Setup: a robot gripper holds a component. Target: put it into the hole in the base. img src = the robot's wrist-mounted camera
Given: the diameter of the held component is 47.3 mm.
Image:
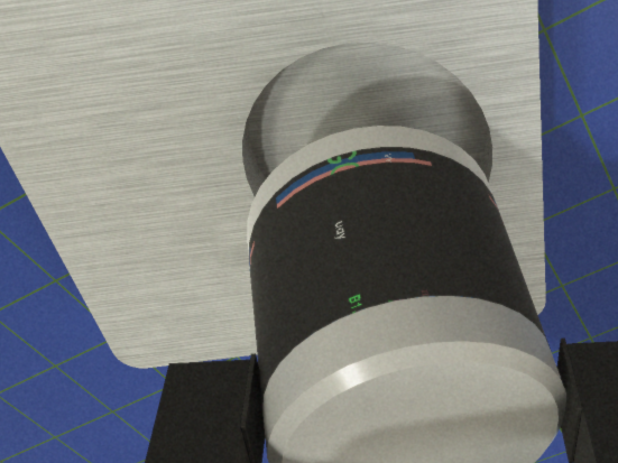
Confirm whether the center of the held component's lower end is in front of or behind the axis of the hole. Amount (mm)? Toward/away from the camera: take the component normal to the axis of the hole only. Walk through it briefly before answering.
Leading end at [371, 221], hole at [369, 163]
Gap along the axis ≈ 15.4 mm
Pushed straight in, it lands at [371, 178]
Its miss has a component of 15.1 px away from the viewer
Scale that way ≈ 4.22 px/mm
Offset = 15.1 / 4.22 = 3.6 mm
So: behind, 3.6 mm
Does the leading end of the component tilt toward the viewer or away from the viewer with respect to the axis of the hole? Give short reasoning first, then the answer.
If it were straight, the component would be seen about 35° from end-on
It's seen about 43° from end-on
Its rear end leans 43 - 35 = 8° away from the viewer, so its leading end points toward the viewer
So: toward
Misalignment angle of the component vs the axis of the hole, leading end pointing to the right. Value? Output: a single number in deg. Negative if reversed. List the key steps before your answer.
Leading end at [371, 221]
50 mm back along its center line: [421, 438]
If it were straight, that would be at [372, 417]
The difference has a component of 50.0 px to the right
At about 6.55 px/mm, that's 50.0 / 6.55 = 7.6 mm
Its rear end leans asin(7.6 / 50) = 9° that way, so its leading end points to the left
So: -9
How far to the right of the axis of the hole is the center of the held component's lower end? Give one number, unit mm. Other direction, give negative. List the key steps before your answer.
Leading end at [371, 221], hole at [369, 163]
Gap along the axis ≈ 15.4 mm
Pushed straight in, it lands at [371, 178]
Its miss has a component of 2.4 px to the right
Scale that way ≈ 4.9 px/mm
Offset = 2.4 / 4.9 = 0.5 mm
So: 0.5
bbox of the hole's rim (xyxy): [243, 42, 492, 260]
